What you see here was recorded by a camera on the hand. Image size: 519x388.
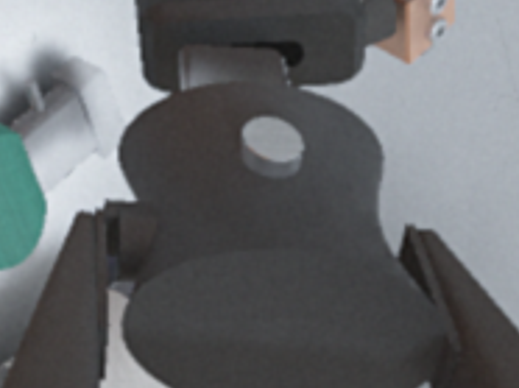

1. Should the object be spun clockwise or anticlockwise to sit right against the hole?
anticlockwise

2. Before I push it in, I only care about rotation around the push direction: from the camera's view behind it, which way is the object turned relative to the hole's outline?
Clockwise

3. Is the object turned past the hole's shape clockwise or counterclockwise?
clockwise

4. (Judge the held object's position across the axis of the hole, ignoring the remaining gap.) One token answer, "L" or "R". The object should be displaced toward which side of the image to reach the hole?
R

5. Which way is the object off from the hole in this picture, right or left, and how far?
Left, 3.3 mm

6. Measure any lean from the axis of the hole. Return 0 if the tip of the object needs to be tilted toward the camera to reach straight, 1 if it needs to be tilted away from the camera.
0
